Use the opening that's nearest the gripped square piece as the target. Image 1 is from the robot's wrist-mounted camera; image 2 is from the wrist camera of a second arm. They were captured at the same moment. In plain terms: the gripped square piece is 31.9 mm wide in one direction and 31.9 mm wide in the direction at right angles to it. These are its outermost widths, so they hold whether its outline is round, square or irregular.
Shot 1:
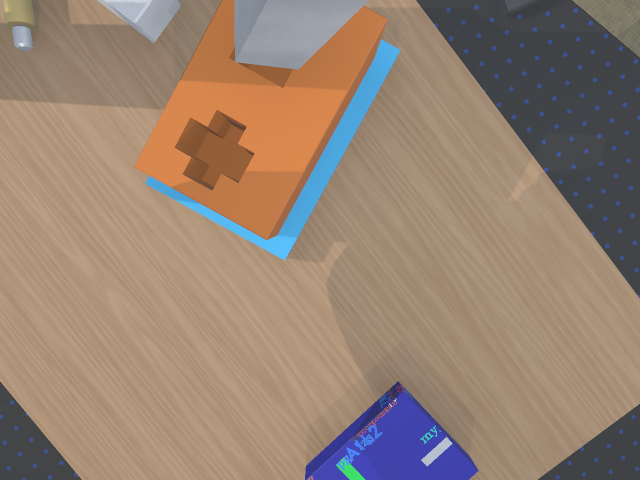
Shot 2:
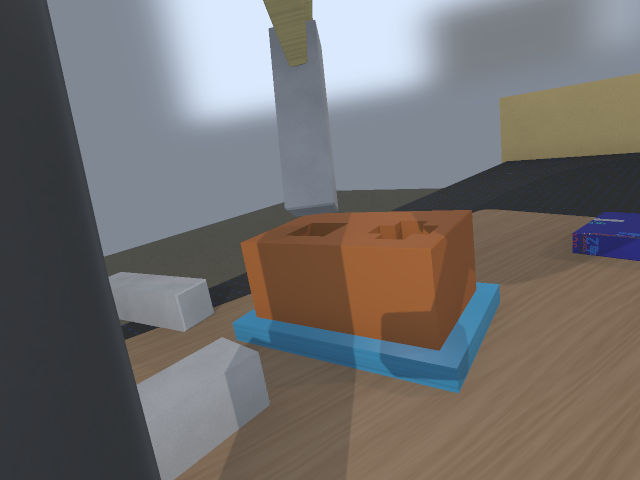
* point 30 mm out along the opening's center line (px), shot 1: (263, 19)
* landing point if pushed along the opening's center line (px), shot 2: (316, 229)
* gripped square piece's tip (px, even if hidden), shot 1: (266, 33)
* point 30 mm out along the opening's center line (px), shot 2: (310, 185)
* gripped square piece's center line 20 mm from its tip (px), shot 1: (277, 16)
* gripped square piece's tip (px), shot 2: (313, 211)
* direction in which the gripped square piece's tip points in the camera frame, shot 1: [-0.35, -0.07, 0.94]
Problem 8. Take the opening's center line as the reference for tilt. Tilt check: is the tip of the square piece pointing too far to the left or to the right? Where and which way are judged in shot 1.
left
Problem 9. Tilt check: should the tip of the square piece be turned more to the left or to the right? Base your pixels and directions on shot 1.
right
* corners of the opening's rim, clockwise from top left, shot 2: (284, 235), (311, 222), (349, 222), (324, 236)
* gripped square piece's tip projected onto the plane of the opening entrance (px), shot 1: (269, 43)
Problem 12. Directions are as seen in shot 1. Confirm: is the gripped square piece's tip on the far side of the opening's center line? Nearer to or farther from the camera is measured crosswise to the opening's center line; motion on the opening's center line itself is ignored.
yes
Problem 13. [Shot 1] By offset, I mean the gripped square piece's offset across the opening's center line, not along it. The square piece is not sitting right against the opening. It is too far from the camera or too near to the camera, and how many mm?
Too far from the camera, by 1.0 mm.
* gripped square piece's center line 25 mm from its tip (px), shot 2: (309, 175)
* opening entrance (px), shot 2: (317, 229)
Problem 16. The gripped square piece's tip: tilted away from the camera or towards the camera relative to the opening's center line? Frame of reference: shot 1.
away
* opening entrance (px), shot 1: (270, 45)
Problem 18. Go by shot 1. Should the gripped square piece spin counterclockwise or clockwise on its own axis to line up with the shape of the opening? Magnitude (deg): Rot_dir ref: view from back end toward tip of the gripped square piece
29° clockwise
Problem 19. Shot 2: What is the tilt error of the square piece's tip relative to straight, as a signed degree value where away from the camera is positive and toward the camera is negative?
-20°
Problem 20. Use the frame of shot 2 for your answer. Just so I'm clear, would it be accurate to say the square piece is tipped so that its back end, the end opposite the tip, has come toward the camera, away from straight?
No
